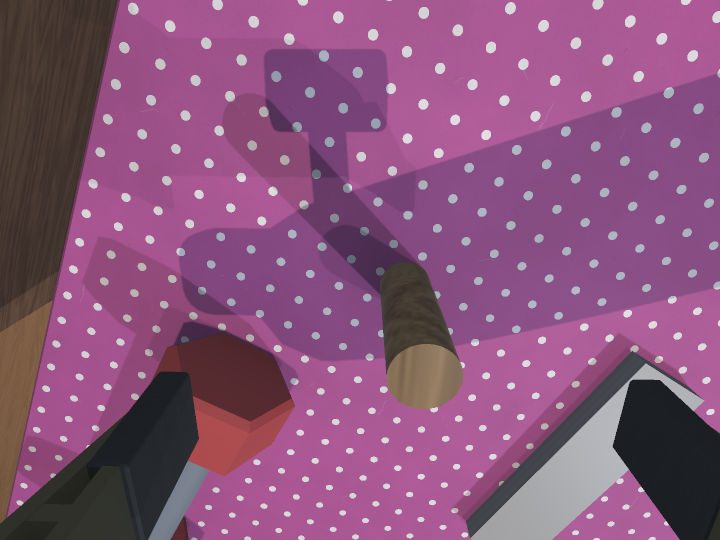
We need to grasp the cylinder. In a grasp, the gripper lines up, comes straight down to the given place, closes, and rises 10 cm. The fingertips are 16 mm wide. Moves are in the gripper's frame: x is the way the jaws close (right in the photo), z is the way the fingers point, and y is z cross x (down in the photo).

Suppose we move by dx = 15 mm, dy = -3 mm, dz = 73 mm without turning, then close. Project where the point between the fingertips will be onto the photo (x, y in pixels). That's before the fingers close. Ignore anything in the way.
(429, 279)

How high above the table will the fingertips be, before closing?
47 mm

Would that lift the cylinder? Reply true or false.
false
